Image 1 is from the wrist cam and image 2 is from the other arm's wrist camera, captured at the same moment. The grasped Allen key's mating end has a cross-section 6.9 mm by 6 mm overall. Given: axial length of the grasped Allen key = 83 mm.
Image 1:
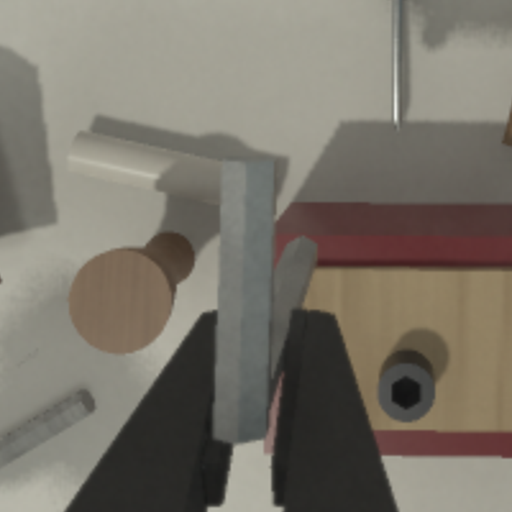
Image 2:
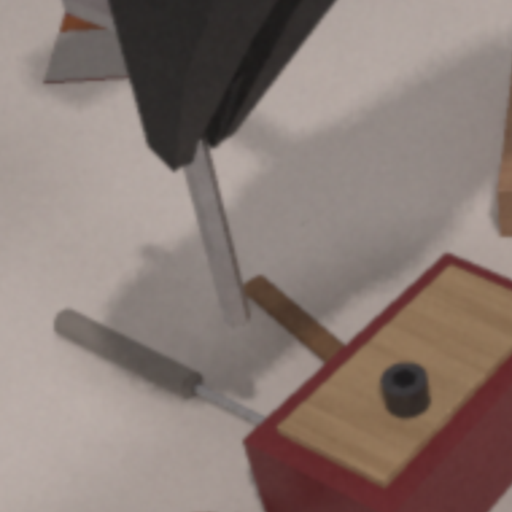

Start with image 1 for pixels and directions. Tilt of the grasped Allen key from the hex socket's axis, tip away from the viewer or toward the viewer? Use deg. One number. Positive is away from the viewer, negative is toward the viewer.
1.4
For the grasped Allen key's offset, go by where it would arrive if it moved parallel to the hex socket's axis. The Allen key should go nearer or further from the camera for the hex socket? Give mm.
Further, 30 mm.
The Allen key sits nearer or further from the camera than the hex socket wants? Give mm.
Nearer, 30 mm.
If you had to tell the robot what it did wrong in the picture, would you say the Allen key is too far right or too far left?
I'd say it's too far left.
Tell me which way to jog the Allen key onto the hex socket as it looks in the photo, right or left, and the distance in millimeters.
Right, 28 millimeters
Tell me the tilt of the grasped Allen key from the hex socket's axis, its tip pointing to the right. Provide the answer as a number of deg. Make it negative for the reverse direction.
-2.1
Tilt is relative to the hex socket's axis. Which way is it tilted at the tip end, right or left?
left
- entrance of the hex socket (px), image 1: (406, 392)
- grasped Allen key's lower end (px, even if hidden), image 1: (302, 252)
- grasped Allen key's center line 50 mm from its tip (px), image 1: (272, 325)
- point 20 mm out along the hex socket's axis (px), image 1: (404, 431)
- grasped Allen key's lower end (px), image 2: (238, 320)
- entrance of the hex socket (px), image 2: (404, 378)
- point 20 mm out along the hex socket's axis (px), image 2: (395, 325)
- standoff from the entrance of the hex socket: 20 mm
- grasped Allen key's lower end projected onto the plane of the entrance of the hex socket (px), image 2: (254, 375)
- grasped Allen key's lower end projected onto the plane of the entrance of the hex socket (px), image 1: (314, 230)
